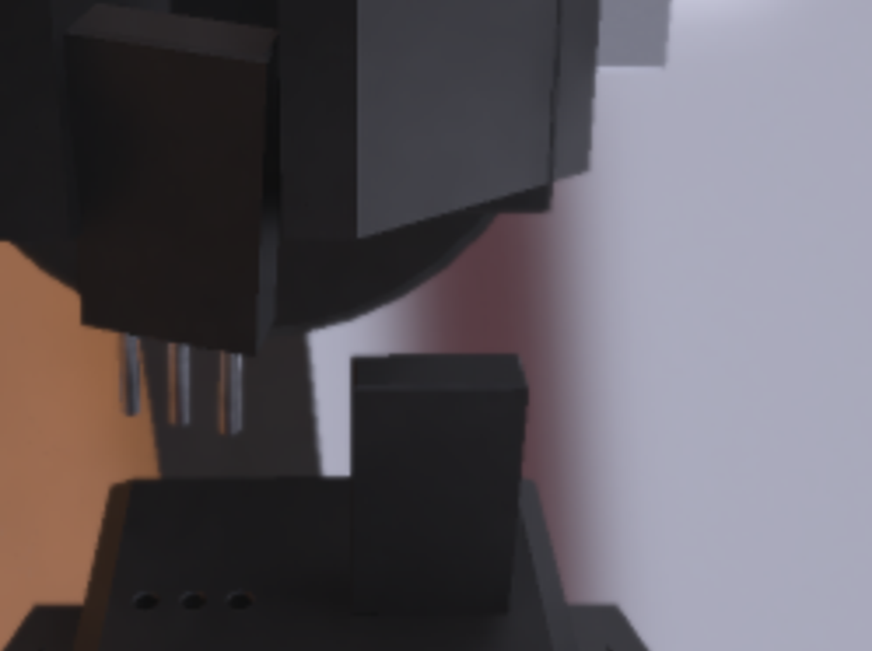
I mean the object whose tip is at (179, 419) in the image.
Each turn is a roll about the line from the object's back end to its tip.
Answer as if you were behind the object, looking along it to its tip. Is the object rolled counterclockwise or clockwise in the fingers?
clockwise
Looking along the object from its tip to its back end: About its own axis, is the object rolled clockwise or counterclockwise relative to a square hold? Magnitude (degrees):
13 degrees counterclockwise
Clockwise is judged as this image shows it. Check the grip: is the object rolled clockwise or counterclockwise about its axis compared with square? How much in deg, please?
13 degrees clockwise
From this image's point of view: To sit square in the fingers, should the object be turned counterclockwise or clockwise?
counterclockwise
